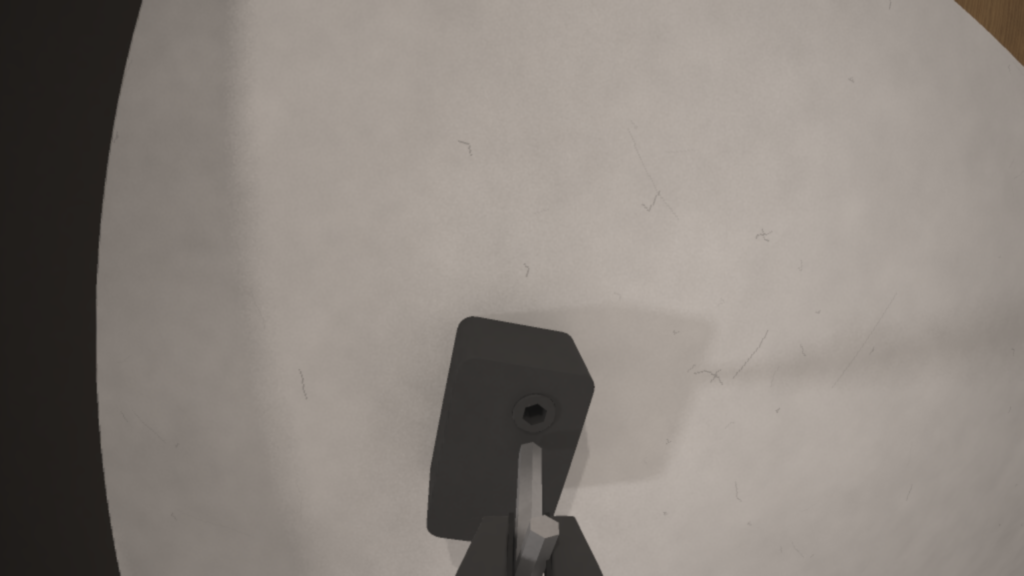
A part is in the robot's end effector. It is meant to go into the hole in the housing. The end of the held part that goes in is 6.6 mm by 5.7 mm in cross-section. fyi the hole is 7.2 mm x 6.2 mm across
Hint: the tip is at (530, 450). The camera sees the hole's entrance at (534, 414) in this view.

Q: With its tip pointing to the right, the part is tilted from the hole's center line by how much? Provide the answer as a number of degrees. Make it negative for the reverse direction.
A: +8
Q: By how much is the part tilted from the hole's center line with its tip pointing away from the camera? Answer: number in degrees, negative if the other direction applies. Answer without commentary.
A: -2
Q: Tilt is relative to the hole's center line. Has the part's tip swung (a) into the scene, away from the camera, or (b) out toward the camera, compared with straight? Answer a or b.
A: b
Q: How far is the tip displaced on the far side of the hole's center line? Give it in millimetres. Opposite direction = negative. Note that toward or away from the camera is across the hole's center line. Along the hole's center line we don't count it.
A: +9.6
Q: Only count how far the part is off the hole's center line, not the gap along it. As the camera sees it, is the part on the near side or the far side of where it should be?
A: the far side
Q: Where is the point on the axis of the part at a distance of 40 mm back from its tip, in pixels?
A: (527, 557)
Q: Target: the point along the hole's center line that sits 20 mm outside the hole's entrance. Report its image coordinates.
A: (544, 455)
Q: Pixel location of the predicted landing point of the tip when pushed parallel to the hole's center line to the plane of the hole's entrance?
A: (529, 445)
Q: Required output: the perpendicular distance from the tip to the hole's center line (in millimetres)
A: 10.2 mm
